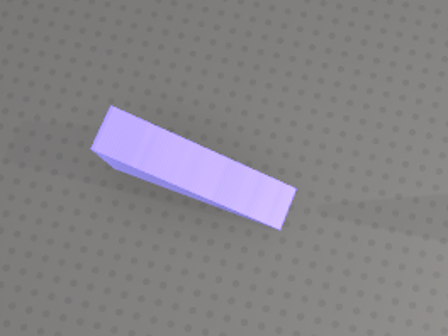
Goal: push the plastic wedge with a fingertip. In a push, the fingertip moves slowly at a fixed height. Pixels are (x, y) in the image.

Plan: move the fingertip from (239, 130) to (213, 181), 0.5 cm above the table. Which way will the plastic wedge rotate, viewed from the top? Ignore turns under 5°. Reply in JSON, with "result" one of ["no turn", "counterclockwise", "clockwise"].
{"result": "clockwise"}
